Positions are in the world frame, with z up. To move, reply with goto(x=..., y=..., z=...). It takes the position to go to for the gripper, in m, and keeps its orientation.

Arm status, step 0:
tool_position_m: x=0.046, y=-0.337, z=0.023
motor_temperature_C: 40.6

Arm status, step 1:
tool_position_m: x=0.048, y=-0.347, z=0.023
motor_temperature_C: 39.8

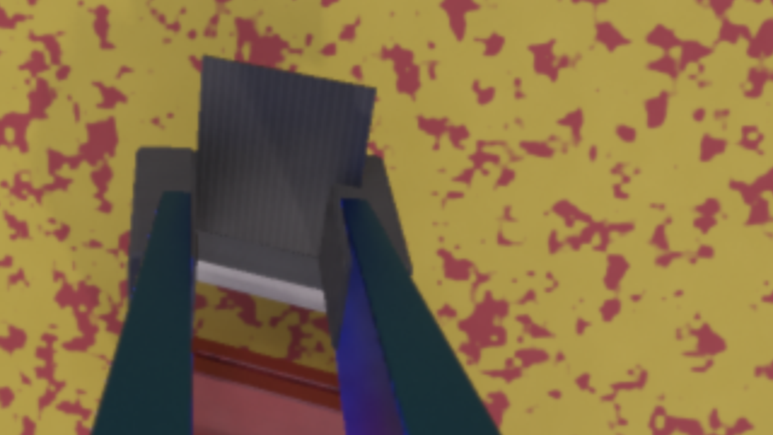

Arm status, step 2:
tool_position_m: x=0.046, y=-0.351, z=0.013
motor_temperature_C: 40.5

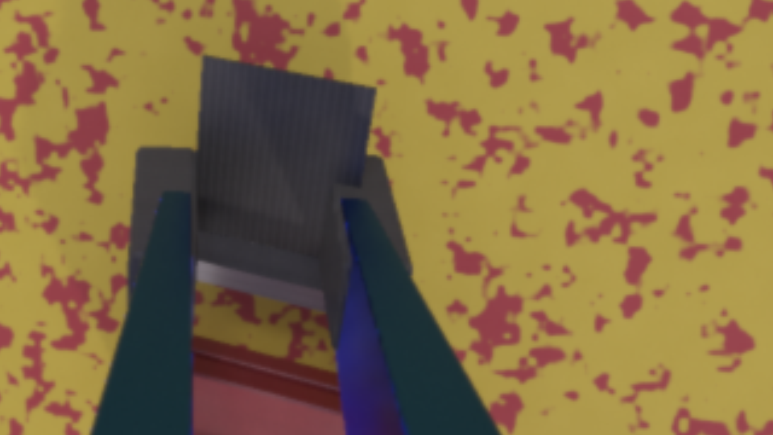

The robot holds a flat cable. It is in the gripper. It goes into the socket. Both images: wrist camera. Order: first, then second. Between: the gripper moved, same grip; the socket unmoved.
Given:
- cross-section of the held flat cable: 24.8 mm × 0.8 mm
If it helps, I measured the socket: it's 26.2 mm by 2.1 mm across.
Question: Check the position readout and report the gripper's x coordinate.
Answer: 0.046 m
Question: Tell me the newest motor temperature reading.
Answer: 40.5 C
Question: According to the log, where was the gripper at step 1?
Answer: x=0.048, y=-0.347, z=0.023
